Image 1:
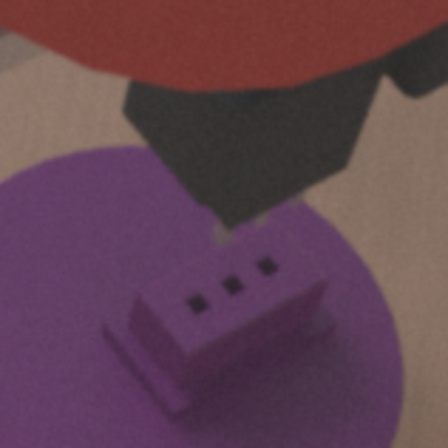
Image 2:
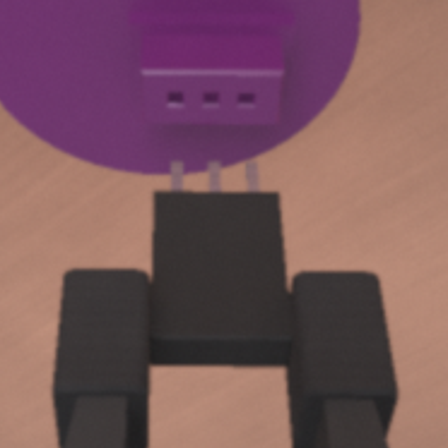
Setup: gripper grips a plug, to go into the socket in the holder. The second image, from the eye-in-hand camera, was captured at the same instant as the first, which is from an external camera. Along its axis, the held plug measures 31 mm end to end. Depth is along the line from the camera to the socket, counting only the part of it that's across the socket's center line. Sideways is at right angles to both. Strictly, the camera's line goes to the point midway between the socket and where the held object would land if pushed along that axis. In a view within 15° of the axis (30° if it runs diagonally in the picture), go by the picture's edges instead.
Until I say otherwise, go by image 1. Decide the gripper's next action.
It's lined up and straight, so slide it straight in.
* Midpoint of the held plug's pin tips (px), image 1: [257, 219]
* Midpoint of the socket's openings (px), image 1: [234, 284]
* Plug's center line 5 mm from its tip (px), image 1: [265, 194]
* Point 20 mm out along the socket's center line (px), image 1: [267, 188]
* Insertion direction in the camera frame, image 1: [-0.02, 0.57, 0.82]
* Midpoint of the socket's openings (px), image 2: [211, 99]
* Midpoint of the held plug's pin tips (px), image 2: [214, 165]
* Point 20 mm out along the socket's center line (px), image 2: [214, 198]
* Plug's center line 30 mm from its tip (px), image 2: [219, 343]
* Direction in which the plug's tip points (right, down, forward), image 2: [0.01, -0.72, 0.69]
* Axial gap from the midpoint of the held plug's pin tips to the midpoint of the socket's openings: 14 mm
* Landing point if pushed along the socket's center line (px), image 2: [212, 99]
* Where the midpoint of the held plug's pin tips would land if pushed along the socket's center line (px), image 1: [234, 283]
